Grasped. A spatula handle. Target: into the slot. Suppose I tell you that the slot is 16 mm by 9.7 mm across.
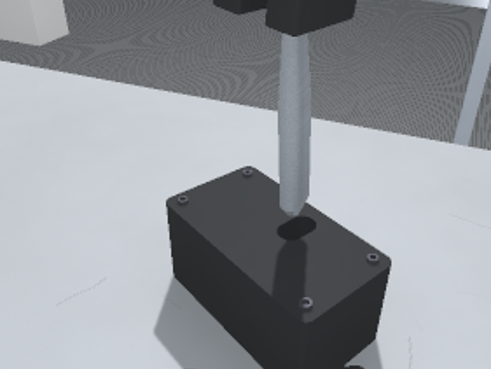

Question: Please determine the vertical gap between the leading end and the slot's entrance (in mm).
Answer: 9.4
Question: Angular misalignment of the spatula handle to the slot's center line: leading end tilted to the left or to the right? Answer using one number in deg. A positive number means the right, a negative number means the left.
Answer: 2.9
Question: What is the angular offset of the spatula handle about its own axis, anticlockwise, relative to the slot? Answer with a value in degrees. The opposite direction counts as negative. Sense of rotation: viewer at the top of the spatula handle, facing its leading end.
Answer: 24.4
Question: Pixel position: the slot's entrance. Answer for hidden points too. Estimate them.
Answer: (296, 227)
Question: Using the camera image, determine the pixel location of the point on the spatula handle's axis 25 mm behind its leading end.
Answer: (294, 146)
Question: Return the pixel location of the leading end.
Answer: (294, 208)
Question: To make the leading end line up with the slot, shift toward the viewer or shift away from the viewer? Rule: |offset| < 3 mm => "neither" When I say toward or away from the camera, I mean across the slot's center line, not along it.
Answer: neither
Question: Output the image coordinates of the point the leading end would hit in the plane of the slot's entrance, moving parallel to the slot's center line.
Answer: (293, 229)
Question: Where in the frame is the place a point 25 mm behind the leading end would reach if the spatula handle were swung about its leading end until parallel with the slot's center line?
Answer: (298, 145)
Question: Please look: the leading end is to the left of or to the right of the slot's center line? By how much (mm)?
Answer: 1.2 mm left
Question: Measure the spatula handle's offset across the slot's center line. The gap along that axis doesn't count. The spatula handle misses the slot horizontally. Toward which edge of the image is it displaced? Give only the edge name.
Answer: left
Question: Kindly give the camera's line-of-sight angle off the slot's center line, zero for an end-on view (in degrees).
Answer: 51.3
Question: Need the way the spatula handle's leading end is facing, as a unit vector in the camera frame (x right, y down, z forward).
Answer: [0.00, 0.82, 0.58]
